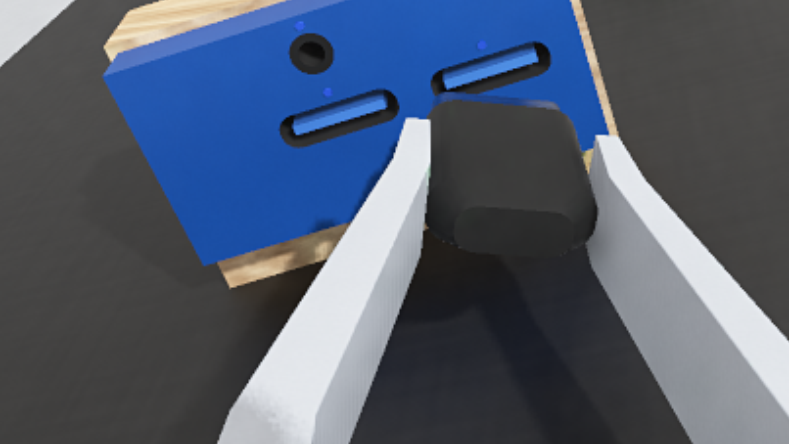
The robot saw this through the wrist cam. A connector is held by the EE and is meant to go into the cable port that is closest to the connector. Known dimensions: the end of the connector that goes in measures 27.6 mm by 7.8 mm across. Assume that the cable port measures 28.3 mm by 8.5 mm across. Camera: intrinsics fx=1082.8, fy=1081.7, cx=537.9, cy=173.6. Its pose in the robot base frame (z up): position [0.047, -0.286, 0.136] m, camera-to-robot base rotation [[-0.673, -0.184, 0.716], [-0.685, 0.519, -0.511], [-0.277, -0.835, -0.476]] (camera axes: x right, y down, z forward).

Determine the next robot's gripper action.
Roll the connector 24° anticlockwise, as seen from its back end. Then push it straight in.
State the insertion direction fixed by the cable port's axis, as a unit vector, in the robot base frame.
[0.78, -0.63, 0.00]
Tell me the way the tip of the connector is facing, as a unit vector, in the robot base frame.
[0.78, -0.63, 0.00]
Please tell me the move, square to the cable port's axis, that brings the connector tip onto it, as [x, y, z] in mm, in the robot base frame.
[0.0, 0.0, 0.0]
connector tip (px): (497, 112)
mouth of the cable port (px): (491, 72)
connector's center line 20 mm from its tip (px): (503, 155)
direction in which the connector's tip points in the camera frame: [-0.09, -0.47, 0.88]
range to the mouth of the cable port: 24.9 cm
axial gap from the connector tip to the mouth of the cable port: 2.22 cm
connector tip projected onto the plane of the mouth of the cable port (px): (491, 72)
